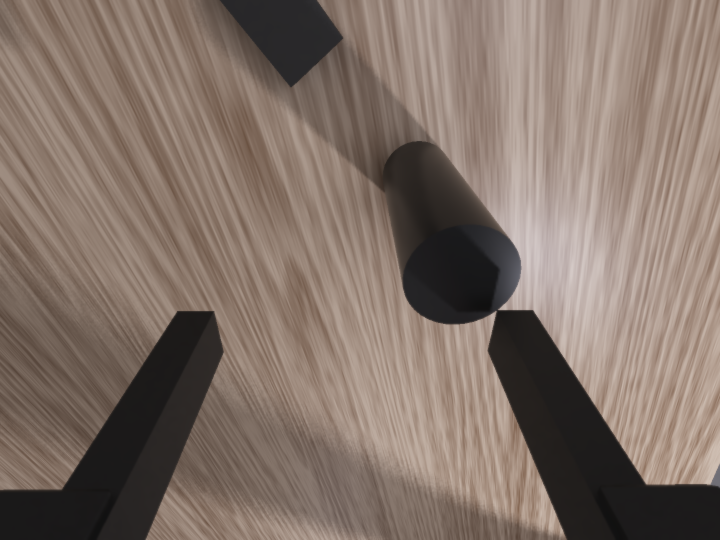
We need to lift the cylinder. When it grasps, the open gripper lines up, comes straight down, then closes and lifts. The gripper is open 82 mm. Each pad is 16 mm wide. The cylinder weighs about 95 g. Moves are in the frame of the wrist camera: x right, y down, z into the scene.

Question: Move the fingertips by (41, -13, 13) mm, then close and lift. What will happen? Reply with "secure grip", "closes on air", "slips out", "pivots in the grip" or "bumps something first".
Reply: secure grip
